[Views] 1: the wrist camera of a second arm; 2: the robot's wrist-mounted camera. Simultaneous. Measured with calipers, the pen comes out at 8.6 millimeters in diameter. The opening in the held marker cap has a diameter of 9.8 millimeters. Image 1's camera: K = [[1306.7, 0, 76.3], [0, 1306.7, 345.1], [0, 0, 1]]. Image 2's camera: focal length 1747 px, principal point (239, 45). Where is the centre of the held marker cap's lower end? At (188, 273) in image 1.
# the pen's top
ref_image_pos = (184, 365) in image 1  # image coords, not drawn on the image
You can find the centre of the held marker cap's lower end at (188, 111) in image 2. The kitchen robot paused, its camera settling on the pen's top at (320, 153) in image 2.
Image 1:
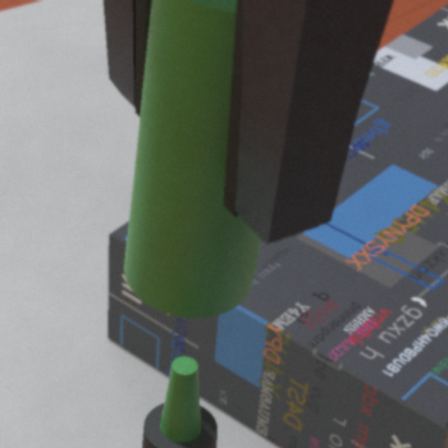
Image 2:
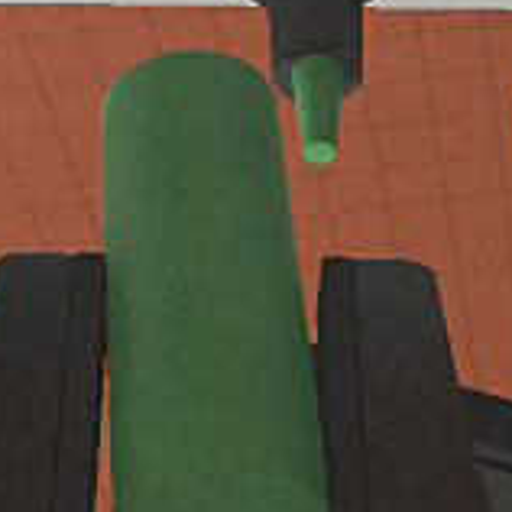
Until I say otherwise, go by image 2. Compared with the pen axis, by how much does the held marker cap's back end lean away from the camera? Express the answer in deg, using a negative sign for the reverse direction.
-1

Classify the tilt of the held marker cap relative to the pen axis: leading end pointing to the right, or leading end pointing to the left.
Left

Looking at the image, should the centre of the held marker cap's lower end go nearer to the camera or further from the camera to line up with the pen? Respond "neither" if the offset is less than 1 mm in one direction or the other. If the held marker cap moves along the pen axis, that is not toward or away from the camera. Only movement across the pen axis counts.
Further

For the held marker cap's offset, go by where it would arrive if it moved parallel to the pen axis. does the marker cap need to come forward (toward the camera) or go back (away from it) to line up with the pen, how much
back, 7 mm

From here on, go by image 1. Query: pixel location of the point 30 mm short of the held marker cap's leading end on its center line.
(225, 32)

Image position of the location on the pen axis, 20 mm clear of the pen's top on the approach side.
(195, 205)

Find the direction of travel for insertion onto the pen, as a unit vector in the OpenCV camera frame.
[0.01, 0.73, 0.69]

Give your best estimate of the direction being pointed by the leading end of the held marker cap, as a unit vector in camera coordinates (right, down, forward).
[-0.05, 0.68, 0.73]

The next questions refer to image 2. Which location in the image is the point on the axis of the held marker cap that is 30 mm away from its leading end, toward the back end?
(216, 444)

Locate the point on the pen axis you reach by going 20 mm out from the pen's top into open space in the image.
(327, 361)

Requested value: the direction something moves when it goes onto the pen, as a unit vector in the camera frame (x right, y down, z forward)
[0.01, -0.70, 0.71]

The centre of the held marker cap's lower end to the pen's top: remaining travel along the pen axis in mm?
2 mm

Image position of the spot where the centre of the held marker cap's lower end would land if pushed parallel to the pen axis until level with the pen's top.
(189, 96)

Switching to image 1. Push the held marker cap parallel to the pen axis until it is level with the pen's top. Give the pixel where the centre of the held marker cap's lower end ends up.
(187, 285)
